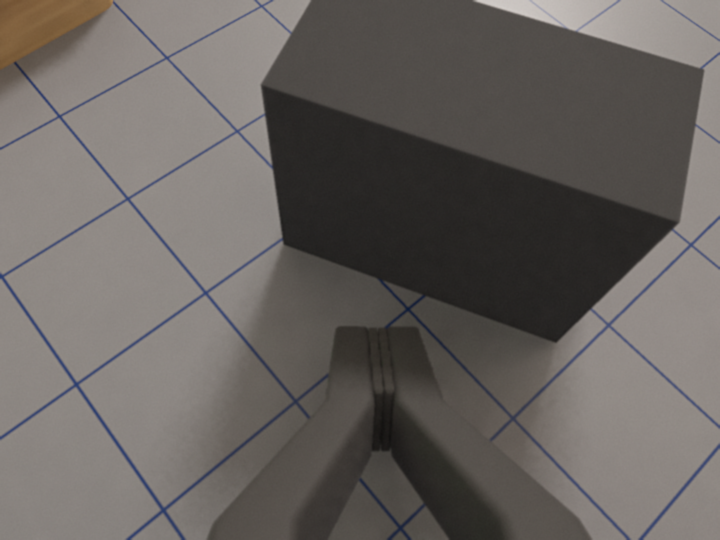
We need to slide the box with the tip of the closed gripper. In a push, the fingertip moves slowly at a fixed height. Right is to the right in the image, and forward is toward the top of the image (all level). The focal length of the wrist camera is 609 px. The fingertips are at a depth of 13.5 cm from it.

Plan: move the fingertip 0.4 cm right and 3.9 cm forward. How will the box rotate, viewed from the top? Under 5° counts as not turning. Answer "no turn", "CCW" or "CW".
CW

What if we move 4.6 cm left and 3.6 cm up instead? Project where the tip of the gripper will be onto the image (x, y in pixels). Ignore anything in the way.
(112, 284)

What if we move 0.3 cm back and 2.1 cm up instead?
(383, 333)

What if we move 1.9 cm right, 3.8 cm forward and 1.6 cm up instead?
(462, 173)
